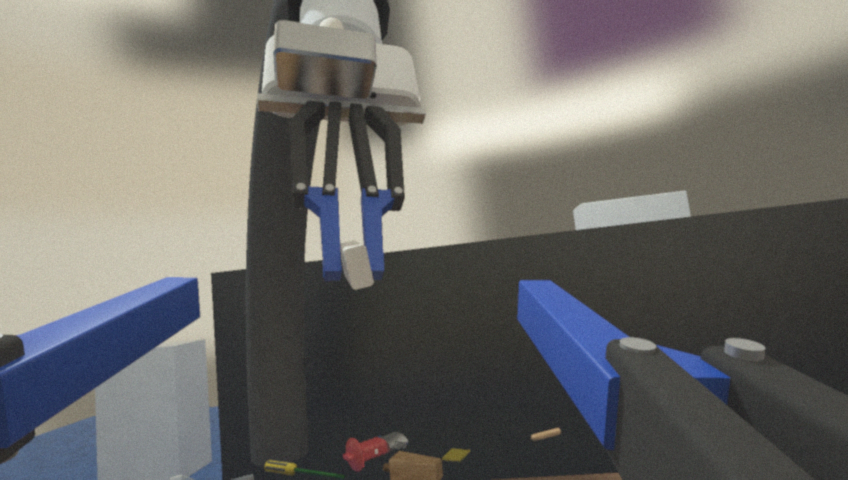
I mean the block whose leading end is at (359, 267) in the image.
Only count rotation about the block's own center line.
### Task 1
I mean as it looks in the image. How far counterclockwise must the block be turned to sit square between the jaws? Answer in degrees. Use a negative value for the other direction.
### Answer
-13
